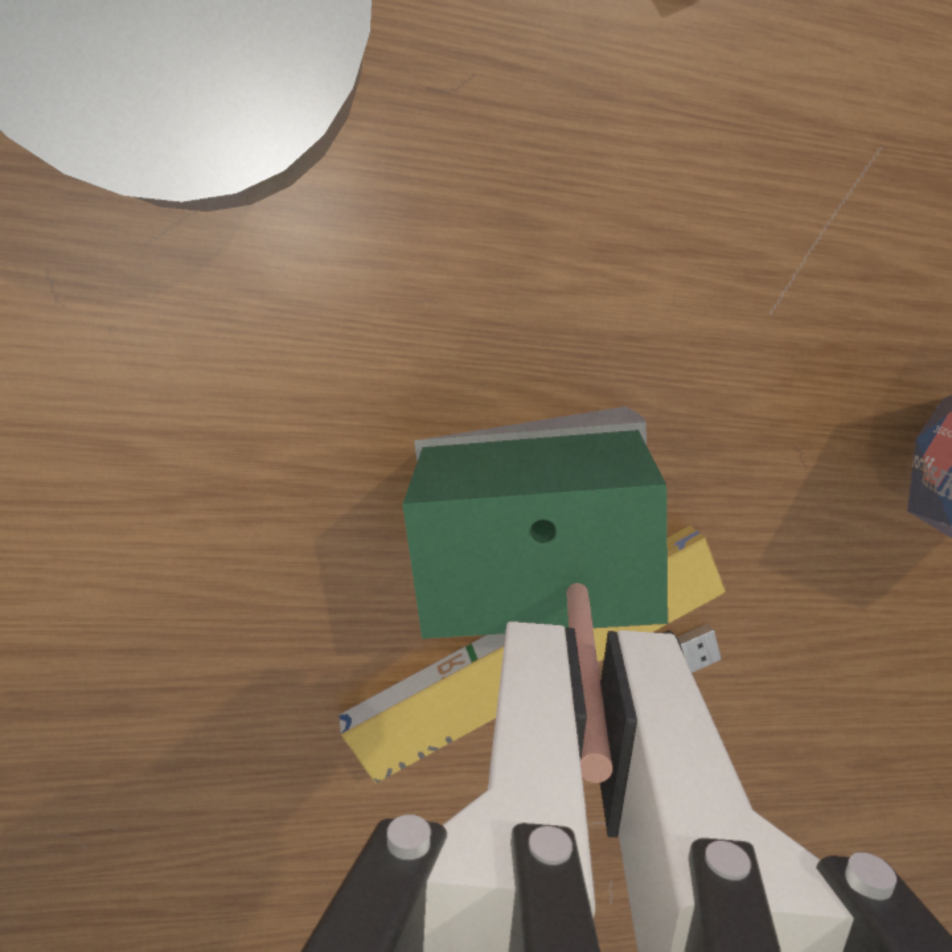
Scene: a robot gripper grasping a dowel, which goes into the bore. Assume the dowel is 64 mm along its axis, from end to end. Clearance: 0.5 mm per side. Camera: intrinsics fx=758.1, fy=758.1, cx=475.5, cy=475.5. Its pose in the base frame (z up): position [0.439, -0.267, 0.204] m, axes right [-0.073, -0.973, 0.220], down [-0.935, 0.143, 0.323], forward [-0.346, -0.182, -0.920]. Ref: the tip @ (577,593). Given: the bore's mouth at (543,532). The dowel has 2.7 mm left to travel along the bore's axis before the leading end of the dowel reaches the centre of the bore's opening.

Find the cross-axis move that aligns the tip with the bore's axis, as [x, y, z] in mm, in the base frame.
[14.2, 6.8, -1.8]
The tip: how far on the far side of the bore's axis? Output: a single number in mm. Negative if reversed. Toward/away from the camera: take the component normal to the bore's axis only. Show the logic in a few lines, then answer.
Tip at (577,593), bore at (543,532)
Gap along the axis ≈ 2.7 mm
Pushed straight in, it lands at (576,587)
Its miss has a component of 58.4 px to the far side
Scale that way ≈ 3.99 px/mm
Offset = 58.4 / 3.99 = 14.6 mm
Final answer: 14.6
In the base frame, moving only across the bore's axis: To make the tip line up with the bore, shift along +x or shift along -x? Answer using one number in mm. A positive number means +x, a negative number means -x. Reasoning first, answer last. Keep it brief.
Move right ≈ -5.9 mm, along [0.08, -0.96, 0.27]
Move to the far side ≈ -14.6 mm, along [-1.00, -0.07, 0.01]
x: -5.9 × 0.08 + -14.6 × -1.0 = 14.1 mm
Final answer: 14.1
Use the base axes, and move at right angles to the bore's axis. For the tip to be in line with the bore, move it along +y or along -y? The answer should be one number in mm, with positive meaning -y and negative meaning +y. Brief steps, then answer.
Move right ≈ -5.9 mm, along [0.08, -0.96, 0.27]
Move to the far side ≈ -14.6 mm, along [-1.00, -0.07, 0.01]
y: -5.9 × -0.96 + -14.6 × -0.07 = 6.7 mm
Final answer: -6.7
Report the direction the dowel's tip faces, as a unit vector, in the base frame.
[-0.12, -0.30, -0.95]
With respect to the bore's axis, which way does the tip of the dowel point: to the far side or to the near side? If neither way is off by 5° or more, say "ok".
Far side
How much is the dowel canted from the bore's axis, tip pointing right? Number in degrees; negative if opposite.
1
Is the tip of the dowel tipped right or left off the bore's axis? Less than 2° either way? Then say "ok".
ok
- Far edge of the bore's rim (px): (544,543)
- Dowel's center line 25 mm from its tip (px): (582,643)
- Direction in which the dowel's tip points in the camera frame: [0.09, -0.24, 0.97]
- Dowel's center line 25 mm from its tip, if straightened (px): (587,658)
